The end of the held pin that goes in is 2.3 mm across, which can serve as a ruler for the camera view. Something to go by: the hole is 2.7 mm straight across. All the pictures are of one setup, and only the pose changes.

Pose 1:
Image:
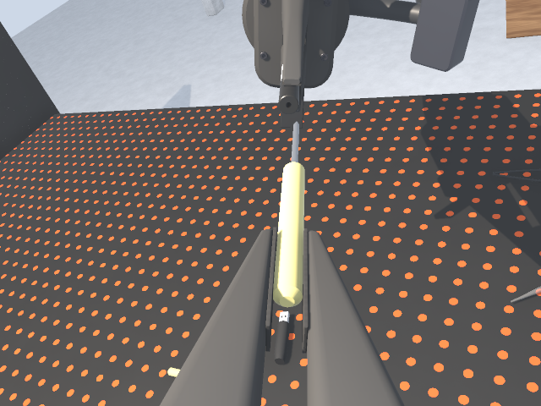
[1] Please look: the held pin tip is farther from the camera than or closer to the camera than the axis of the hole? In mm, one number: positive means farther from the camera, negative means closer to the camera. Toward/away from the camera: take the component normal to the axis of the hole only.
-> -5.9
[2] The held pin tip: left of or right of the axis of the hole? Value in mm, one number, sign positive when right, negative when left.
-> 3.6
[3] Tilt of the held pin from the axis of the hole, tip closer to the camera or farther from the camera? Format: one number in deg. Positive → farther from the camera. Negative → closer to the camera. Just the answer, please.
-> 0
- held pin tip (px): (296, 121)
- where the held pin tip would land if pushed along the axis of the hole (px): (297, 92)

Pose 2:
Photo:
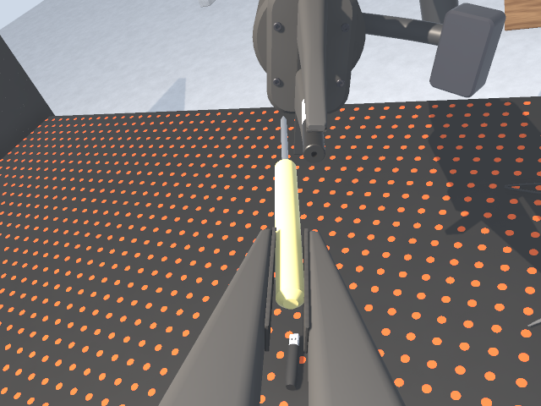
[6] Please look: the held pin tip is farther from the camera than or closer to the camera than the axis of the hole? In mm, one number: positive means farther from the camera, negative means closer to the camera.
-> -19.4
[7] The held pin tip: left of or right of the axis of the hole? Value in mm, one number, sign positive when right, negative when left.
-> -12.1
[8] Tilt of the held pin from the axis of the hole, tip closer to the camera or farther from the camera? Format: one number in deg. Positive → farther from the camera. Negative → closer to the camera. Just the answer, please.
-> -1
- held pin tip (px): (283, 116)
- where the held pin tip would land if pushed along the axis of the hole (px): (283, 112)

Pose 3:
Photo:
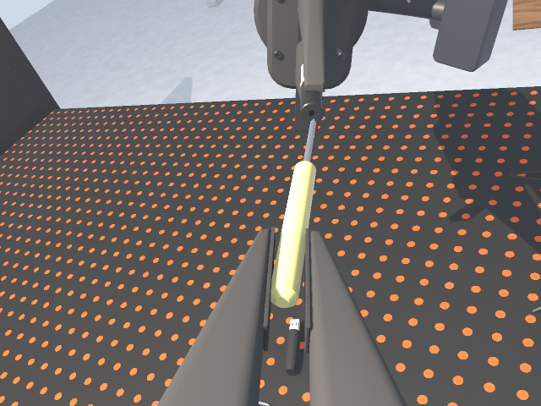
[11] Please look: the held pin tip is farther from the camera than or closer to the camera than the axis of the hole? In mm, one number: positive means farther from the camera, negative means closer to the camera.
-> -2.2
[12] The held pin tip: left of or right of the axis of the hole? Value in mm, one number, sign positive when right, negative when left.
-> 0.8
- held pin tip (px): (313, 119)
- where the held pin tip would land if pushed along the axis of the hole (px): (313, 108)

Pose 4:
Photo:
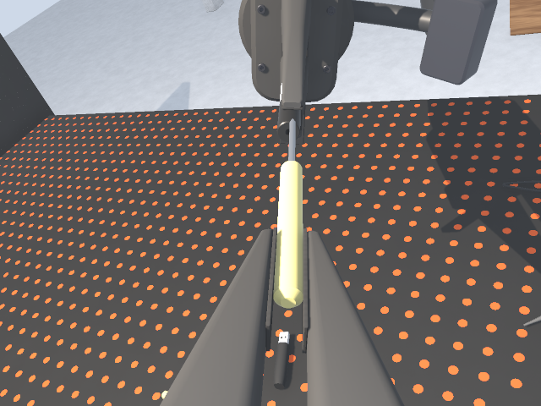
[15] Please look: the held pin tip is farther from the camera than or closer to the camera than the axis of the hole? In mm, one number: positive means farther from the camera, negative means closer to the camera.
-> -6.0
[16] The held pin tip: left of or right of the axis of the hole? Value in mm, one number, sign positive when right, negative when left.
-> 1.4
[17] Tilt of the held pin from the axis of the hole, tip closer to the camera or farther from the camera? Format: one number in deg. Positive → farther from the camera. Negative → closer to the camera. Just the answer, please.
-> 0
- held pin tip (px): (292, 118)
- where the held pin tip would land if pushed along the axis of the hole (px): (292, 118)

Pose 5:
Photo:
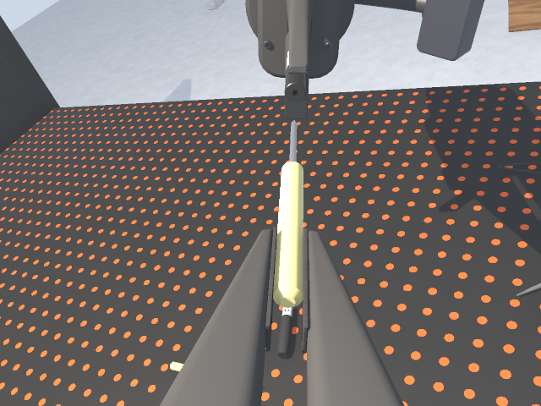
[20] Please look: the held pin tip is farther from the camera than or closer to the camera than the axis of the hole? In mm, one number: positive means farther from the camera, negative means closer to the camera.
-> 0.0
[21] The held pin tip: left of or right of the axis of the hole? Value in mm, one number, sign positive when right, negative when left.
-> 0.0
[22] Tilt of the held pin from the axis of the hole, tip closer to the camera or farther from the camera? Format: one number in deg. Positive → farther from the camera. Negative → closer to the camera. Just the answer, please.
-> 0
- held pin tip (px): (294, 120)
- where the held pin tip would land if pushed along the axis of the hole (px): (295, 92)

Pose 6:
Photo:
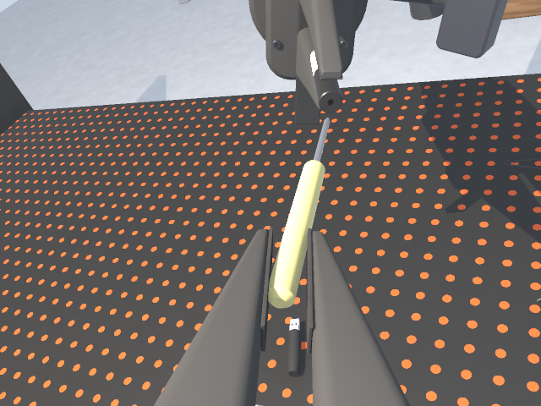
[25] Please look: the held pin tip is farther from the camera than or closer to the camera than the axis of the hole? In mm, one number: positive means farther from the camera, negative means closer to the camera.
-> 5.7
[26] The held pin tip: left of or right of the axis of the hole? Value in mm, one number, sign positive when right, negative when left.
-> -2.2
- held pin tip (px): (328, 117)
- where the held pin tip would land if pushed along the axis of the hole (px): (328, 117)

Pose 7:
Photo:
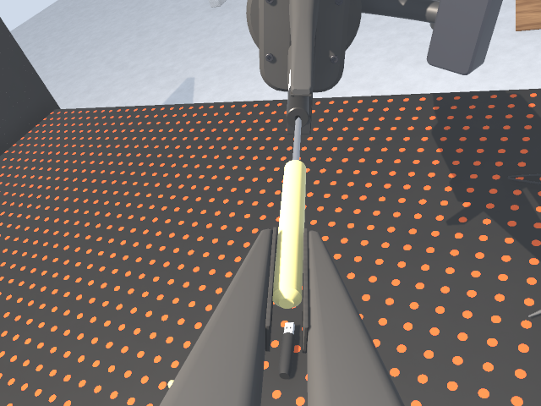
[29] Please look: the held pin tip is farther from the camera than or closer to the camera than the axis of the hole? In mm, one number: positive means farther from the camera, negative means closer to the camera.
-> -3.1
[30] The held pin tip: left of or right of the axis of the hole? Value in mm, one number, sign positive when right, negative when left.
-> 0.5
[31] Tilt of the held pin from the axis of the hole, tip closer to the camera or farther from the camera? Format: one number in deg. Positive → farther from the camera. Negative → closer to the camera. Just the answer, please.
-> -1
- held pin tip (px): (298, 117)
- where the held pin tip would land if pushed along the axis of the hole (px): (298, 111)

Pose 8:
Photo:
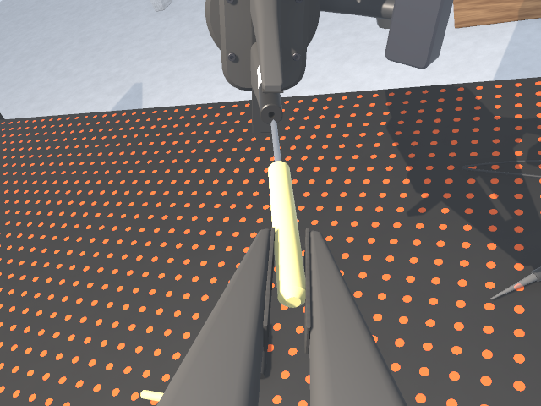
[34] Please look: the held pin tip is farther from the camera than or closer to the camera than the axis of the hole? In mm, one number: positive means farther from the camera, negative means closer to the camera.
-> -1.0
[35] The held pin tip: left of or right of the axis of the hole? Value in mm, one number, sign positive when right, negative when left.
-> 0.6
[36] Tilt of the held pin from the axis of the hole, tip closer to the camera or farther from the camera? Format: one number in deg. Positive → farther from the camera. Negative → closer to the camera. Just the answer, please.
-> 0
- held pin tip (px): (273, 119)
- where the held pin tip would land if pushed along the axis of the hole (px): (272, 112)
